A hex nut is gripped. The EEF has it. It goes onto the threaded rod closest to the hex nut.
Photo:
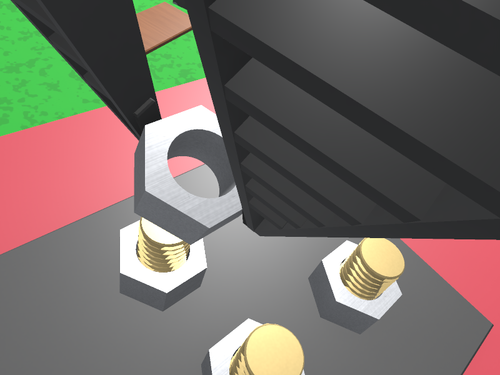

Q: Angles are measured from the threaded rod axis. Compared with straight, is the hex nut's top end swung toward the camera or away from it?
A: The top end is swung toward the camera.
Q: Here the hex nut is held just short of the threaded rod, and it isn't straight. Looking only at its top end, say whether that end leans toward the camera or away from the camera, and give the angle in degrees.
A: Toward the camera, 15°
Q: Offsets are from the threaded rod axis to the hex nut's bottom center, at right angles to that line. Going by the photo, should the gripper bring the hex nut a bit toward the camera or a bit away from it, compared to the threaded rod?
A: A bit away from the camera, 2.3 mm.
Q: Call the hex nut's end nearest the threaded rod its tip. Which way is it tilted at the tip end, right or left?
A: left
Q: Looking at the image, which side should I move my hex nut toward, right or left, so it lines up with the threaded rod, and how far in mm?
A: Left, 3.2 mm
